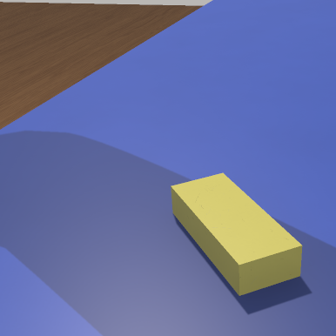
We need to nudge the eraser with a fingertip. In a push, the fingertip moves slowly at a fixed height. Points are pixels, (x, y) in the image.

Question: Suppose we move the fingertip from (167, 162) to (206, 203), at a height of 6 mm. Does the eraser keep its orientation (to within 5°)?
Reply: Yes.
